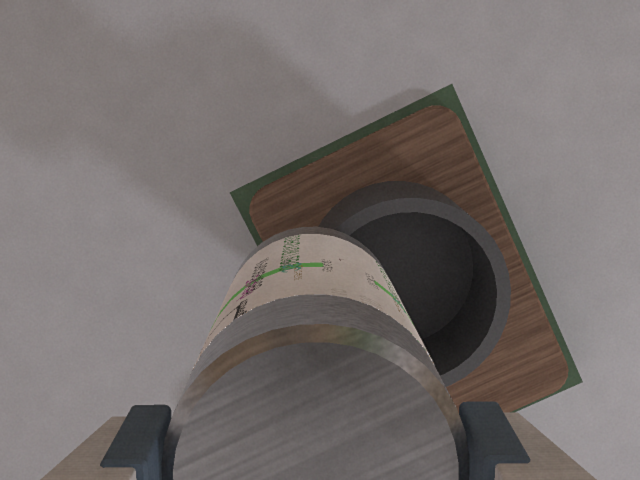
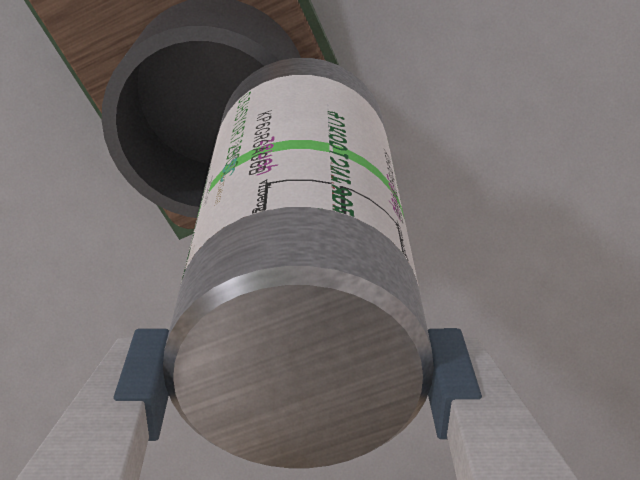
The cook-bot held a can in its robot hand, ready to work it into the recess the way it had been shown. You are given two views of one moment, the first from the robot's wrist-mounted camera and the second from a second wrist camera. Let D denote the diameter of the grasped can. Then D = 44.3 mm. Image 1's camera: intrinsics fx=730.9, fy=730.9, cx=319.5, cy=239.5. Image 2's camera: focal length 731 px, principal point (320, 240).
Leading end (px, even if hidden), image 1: (311, 306)
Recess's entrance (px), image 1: (408, 299)
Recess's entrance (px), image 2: (205, 129)
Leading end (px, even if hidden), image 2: (302, 134)
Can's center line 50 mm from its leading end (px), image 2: (301, 231)
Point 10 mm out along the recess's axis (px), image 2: (201, 143)
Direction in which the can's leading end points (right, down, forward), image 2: [-0.01, -0.54, 0.84]
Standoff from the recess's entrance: 4 mm
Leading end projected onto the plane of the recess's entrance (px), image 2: (302, 128)
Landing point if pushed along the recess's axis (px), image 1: (311, 301)
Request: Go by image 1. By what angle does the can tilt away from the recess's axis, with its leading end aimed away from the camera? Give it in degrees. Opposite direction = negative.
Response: 3
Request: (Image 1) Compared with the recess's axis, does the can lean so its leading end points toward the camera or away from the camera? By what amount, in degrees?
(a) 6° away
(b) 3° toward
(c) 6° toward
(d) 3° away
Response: d
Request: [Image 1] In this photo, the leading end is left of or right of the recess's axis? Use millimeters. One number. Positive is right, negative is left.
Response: -26
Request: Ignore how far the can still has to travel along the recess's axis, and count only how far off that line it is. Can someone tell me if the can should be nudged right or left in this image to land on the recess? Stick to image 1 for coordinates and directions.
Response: It should be nudged right.
